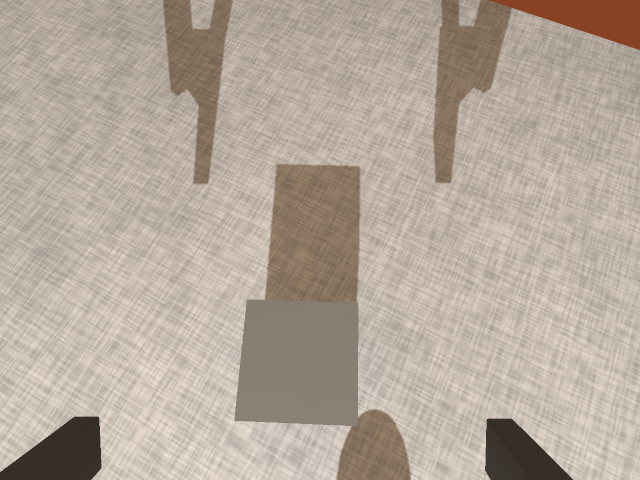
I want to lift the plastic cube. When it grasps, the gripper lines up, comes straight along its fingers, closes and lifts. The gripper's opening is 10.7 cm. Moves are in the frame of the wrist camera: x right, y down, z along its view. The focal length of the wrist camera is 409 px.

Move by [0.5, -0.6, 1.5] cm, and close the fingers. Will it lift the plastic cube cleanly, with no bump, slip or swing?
No.
